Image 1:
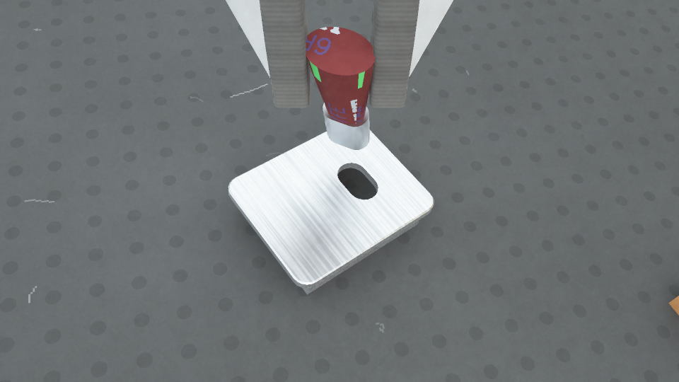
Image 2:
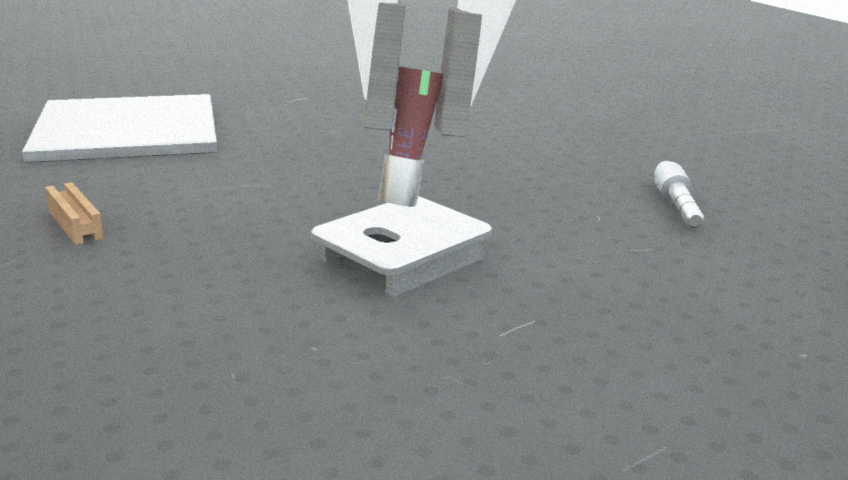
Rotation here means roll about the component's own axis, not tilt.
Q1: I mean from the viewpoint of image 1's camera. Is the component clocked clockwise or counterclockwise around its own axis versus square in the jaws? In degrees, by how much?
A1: 24 degrees clockwise
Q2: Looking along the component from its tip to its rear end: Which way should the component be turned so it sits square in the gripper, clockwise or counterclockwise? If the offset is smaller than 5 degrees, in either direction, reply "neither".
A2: Clockwise
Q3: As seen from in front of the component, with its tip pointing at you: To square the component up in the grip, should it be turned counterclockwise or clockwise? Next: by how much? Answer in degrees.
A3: 24 degrees clockwise
